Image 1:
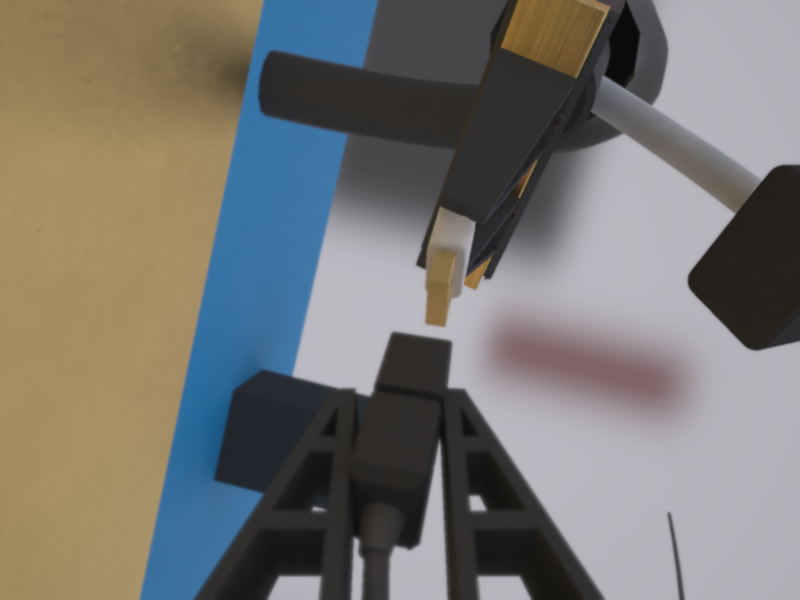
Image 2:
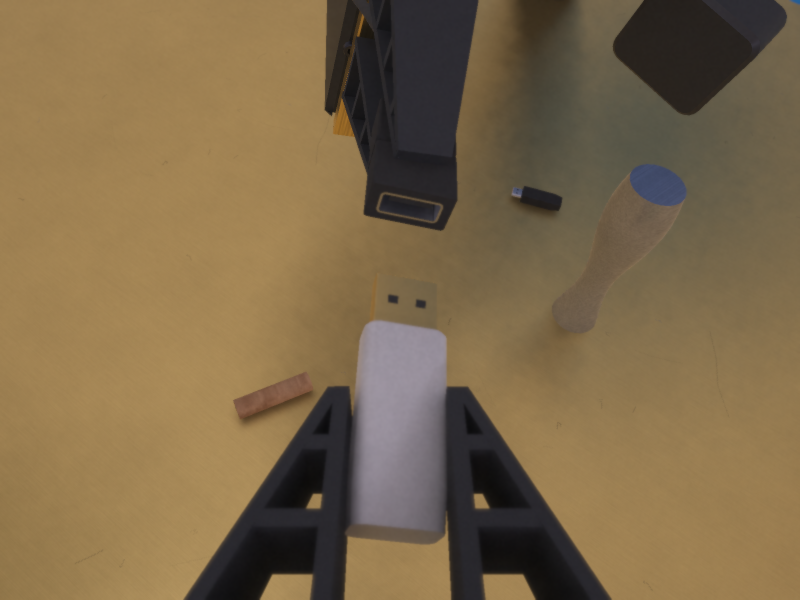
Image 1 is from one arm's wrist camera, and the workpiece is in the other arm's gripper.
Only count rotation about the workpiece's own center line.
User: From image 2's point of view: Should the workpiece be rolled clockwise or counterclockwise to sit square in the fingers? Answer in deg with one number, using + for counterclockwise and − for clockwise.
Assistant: +14
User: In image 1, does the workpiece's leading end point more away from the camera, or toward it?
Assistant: toward
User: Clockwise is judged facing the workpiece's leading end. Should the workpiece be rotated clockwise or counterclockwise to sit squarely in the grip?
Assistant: clockwise
